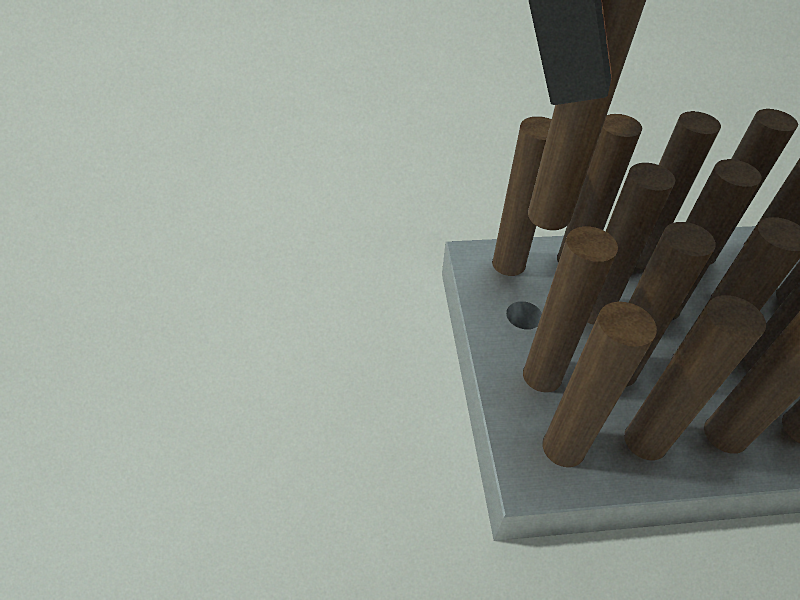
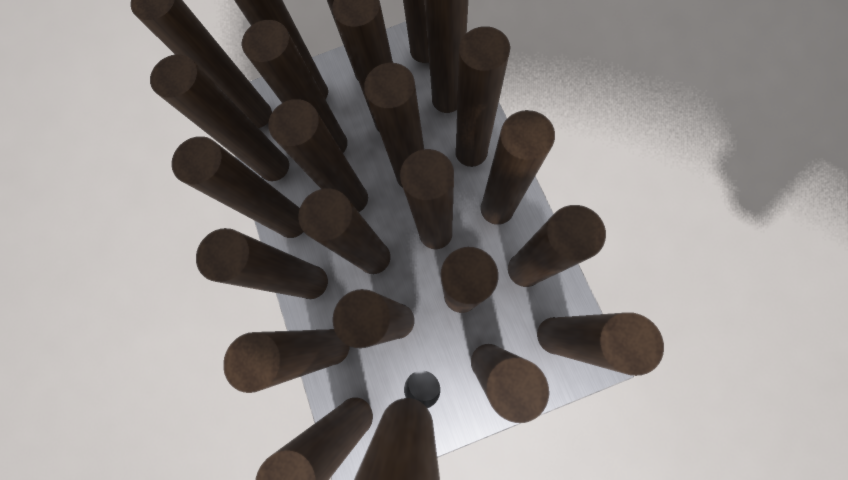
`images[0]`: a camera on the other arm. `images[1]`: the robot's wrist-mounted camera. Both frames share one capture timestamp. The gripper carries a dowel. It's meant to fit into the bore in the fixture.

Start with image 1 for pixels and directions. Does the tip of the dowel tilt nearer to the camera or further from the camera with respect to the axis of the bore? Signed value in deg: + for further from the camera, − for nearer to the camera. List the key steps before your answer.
If it were straight, the dowel would be seen about 51° from end-on
It's seen about 47° from end-on
Its back end leans 51 - 47 = 4° nearer to the camera, so its tip points further from the camera
So: 4
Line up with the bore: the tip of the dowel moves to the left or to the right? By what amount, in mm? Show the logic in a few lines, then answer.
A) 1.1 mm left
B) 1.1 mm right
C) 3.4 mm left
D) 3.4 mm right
Tip at (549, 214), bore at (524, 315)
Gap along the axis ≈ 41.4 mm
Pushed straight in, it lands at (521, 313)
Its miss has a component of 3.5 px to the left
Scale that way ≈ 3.2 px/mm
Offset = 3.5 / 3.2 = 1.1 mm
So: B
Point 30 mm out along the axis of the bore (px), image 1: (544, 247)
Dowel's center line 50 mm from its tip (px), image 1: (603, 35)
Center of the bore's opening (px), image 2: (422, 389)
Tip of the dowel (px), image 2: (406, 426)
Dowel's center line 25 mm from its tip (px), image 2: (400, 467)
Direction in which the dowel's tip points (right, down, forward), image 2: [-0.01, 0.22, 0.98]
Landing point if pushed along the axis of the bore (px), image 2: (420, 393)
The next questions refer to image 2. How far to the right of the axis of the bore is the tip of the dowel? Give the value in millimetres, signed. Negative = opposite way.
-0.5
